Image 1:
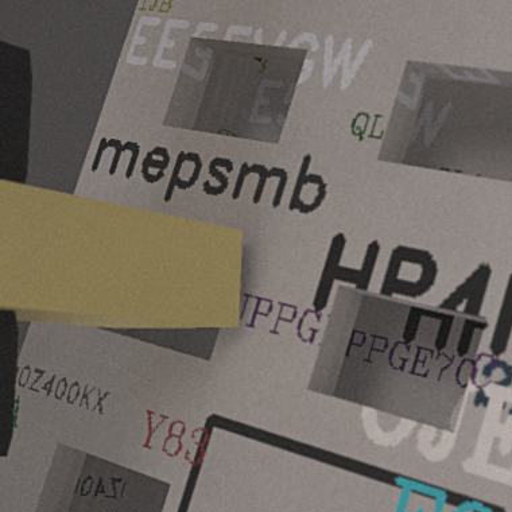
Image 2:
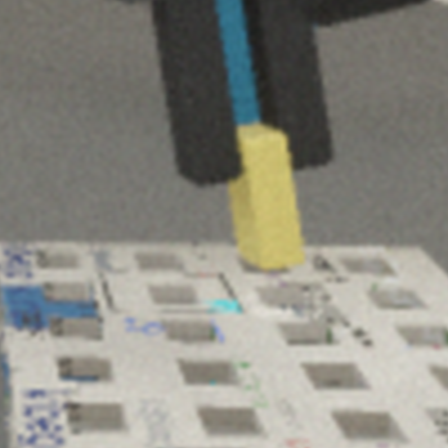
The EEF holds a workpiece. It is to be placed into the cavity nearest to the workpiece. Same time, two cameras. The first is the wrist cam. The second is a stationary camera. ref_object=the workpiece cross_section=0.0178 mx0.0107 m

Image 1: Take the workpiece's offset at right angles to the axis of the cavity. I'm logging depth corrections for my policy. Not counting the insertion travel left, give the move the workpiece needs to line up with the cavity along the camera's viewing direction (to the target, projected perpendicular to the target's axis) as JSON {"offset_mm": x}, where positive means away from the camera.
{"offset_mm": 3.7}

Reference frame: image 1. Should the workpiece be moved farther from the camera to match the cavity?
Yes

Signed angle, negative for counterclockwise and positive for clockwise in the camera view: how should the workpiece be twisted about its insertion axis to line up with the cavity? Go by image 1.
12°

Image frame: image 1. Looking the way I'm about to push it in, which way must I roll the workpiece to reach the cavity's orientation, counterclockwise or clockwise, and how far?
Clockwise, 12°.

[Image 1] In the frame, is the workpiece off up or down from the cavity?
up

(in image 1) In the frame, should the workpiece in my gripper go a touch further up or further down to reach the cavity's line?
down

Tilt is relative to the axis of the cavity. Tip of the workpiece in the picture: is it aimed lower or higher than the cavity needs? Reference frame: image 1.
higher

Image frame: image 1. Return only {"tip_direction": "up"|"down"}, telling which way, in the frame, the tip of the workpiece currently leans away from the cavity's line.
{"tip_direction": "up"}
